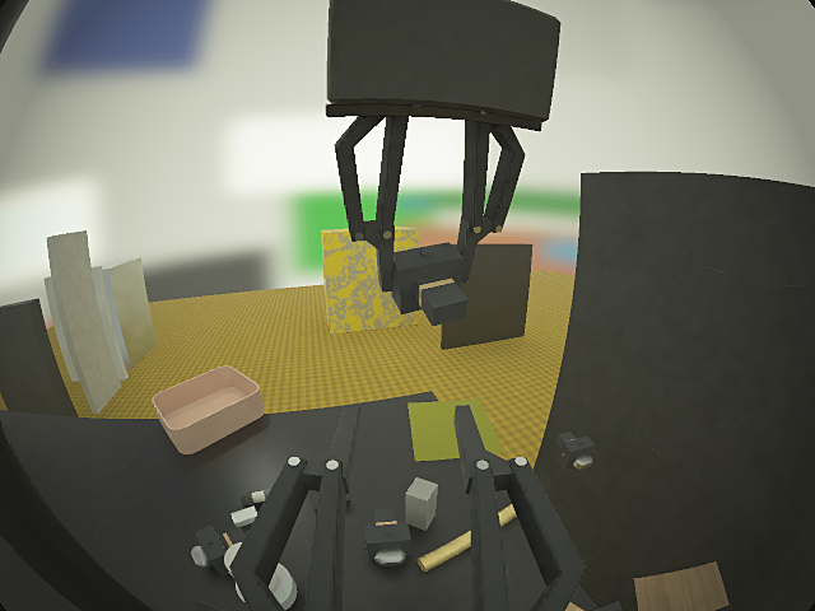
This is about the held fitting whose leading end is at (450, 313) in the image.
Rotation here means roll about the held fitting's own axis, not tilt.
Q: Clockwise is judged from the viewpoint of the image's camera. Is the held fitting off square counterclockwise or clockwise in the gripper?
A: counterclockwise
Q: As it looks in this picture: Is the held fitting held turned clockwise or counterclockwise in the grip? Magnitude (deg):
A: 5.0 degrees counterclockwise
